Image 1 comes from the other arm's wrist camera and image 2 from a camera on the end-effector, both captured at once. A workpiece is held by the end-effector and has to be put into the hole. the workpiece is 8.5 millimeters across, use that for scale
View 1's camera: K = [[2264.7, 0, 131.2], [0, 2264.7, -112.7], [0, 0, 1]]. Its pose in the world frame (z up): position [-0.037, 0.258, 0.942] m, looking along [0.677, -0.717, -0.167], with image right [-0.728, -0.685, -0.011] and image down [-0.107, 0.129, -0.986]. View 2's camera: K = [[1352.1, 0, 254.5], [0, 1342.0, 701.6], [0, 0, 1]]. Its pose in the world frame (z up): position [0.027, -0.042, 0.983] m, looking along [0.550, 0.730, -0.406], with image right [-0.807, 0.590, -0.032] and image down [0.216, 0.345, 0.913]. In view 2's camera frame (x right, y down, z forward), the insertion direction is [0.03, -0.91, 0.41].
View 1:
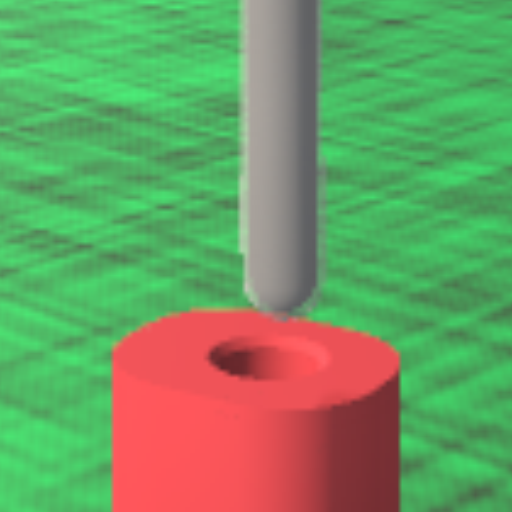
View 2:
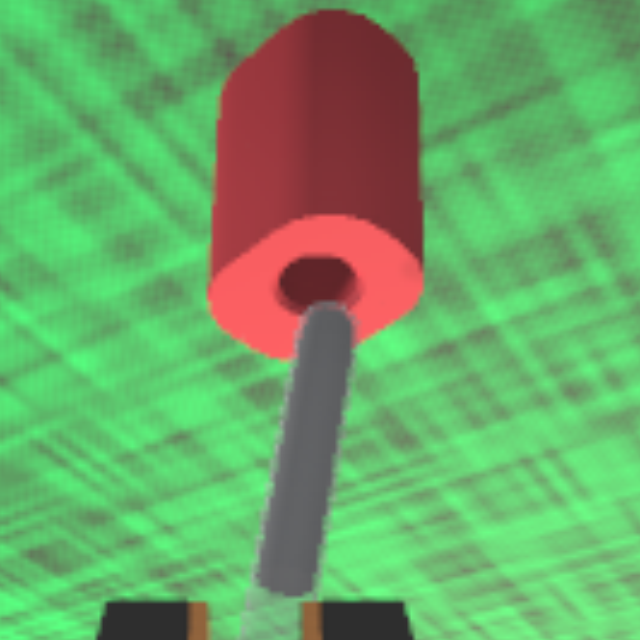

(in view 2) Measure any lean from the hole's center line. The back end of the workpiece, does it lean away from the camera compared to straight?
No

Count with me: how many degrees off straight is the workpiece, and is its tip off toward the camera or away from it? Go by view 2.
2 degrees, away from the camera.

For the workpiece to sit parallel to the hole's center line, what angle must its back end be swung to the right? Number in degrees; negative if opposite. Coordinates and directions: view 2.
+7

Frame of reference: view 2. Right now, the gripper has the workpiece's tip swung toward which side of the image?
Right

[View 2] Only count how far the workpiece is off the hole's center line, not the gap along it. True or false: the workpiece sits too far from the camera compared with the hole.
False

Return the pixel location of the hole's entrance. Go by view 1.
(268, 356)

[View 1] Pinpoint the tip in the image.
(283, 318)

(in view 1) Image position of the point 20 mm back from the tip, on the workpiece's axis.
(282, 130)

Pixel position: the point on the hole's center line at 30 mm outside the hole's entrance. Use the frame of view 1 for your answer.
(268, 84)

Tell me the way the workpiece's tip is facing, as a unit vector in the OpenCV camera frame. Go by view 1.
[0.01, 1.00, 0.04]

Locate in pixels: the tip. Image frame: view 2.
(332, 309)

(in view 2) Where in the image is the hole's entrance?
(318, 287)

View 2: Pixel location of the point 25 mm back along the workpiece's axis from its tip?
(306, 457)

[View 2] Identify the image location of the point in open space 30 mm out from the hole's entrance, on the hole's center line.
(315, 467)

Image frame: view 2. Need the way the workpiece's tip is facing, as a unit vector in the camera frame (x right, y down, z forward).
[0.16, -0.89, 0.42]

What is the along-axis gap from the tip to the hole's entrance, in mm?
4.9

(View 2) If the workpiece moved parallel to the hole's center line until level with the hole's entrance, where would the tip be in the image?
(332, 282)

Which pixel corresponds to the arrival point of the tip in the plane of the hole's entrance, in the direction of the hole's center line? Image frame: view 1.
(283, 362)
